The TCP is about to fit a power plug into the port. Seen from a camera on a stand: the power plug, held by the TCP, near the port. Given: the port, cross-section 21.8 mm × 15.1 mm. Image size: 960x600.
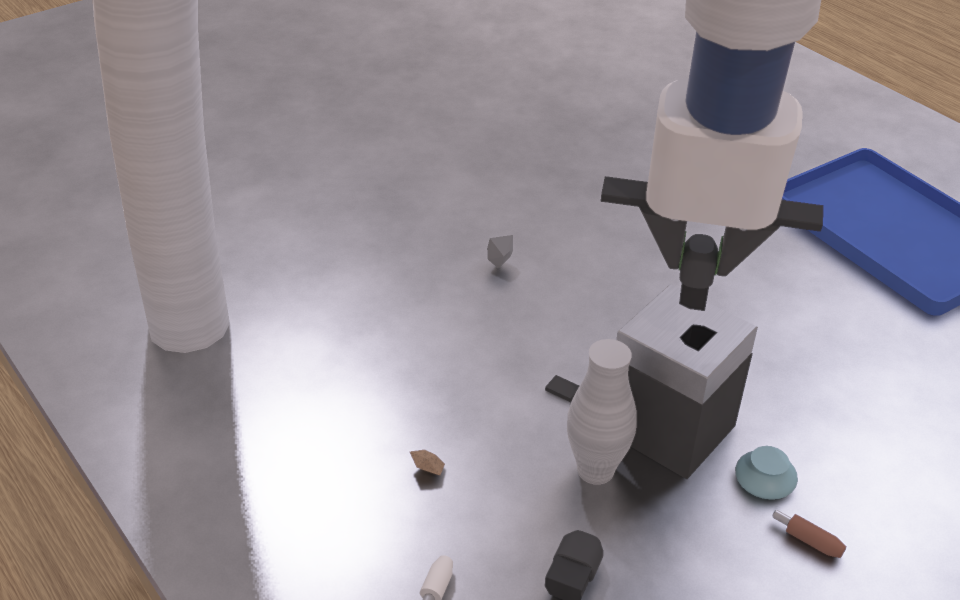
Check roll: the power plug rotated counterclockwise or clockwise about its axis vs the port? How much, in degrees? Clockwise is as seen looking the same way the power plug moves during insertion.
28° counterclockwise

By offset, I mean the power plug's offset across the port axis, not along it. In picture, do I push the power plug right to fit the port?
Yes

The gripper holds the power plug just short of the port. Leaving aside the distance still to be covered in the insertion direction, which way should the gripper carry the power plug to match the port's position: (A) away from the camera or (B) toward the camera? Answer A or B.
A

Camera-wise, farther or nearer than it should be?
Nearer

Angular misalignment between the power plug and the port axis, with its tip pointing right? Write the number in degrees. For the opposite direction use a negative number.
1

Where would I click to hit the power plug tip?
[692, 297]

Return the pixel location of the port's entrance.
[697, 336]

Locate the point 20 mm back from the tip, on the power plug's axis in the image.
[697, 269]

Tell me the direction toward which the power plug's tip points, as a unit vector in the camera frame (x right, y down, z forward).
[0.00, 0.77, 0.64]

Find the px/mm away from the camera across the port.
1.1

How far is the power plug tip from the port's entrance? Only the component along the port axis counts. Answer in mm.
33.3 mm

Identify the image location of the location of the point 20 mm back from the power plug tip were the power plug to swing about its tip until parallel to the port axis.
[697, 270]

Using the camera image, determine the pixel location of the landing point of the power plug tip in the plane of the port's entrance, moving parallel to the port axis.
[685, 341]
